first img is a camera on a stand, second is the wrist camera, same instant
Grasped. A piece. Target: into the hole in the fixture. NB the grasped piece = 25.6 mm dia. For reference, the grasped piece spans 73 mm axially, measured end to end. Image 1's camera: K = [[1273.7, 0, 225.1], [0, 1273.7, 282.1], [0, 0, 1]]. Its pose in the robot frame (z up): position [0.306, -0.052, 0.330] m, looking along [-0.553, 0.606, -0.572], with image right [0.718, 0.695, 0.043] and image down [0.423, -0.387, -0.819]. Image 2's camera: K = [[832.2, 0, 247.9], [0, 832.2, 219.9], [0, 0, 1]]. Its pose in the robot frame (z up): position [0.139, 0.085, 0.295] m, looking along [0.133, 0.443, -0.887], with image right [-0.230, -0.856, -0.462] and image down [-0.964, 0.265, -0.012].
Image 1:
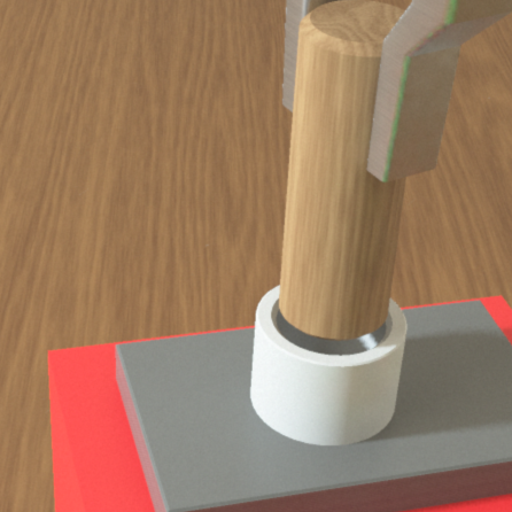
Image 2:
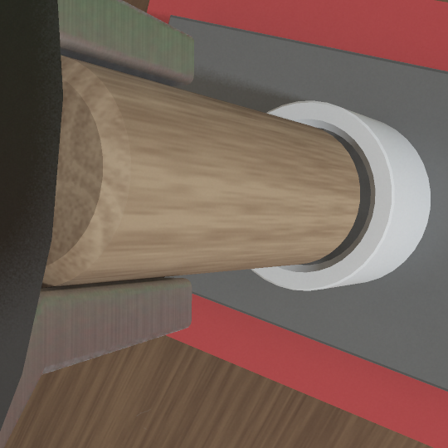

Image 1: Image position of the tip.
(332, 312)
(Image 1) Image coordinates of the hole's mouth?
(331, 317)
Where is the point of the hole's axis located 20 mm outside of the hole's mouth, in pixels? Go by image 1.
(339, 246)
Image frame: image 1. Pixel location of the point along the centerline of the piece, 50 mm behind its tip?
(352, 122)
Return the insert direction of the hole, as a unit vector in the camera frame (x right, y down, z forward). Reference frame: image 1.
[-0.04, 0.82, 0.57]
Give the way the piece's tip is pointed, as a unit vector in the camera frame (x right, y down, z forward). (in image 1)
[-0.04, 0.82, 0.57]
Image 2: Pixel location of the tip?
(298, 194)
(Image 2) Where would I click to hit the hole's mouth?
(301, 195)
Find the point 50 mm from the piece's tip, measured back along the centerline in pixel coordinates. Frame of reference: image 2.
(144, 180)
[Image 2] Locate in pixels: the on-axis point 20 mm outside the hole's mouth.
(252, 190)
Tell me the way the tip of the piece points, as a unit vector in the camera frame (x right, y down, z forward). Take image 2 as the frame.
[0.46, 0.01, 0.89]
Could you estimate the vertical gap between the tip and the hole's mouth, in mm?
1.6 mm
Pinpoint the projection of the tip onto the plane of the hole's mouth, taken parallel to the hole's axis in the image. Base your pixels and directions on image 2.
(301, 195)
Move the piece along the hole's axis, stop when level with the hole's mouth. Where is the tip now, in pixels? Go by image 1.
(332, 318)
